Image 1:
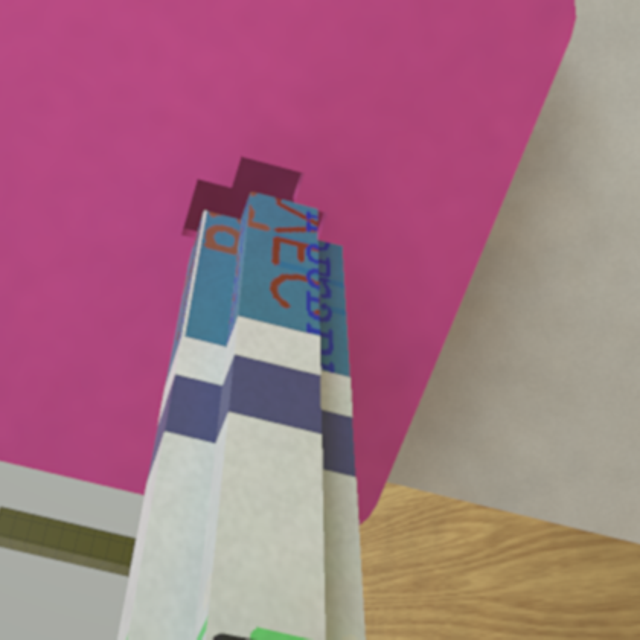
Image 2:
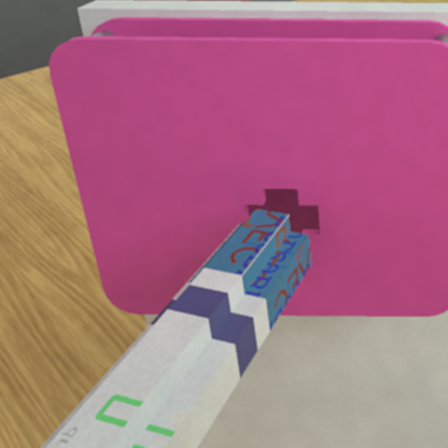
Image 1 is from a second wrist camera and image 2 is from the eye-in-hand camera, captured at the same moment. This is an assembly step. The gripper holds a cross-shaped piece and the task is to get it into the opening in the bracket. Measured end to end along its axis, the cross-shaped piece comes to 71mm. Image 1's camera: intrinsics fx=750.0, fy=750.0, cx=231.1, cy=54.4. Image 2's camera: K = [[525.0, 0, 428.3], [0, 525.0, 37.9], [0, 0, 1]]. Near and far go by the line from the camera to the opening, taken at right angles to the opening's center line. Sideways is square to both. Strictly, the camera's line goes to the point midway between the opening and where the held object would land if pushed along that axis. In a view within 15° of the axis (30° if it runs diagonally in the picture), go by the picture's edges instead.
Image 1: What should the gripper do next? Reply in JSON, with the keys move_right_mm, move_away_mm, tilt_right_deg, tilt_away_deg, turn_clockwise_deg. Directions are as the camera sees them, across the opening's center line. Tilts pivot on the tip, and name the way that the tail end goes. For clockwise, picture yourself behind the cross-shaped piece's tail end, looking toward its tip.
{"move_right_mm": -1.4, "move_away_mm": -0.4, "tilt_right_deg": 4, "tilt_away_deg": -13, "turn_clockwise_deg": 1}
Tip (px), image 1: (264, 252)
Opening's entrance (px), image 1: (253, 224)
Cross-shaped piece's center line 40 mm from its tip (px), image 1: (243, 557)
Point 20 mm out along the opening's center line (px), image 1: (255, 303)
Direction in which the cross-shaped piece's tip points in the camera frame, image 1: [0.09, -0.48, 0.87]
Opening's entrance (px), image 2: (282, 219)
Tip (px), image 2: (275, 243)
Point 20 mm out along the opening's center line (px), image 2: (260, 275)
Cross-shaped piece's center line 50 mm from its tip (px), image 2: (130, 437)
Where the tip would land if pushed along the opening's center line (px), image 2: (283, 224)
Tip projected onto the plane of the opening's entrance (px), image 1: (263, 226)
